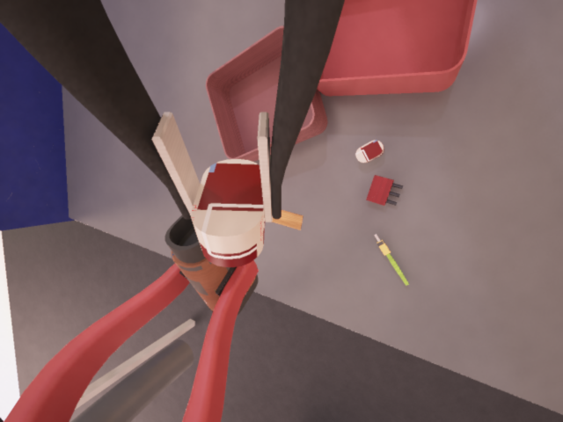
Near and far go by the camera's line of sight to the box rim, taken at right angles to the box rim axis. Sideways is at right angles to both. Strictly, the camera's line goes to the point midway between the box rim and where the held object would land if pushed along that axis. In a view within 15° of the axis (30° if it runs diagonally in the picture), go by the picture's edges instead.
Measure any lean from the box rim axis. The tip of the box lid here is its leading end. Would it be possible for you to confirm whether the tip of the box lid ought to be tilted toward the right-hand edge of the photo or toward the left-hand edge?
It ought to be tilted toward the right-hand edge.

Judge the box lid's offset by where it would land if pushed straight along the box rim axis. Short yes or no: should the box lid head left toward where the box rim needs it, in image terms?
Yes

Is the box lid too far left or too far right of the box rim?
right

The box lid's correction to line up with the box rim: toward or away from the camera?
Away

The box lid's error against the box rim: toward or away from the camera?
Toward

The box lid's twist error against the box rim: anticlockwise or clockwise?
The twist error is anticlockwise.
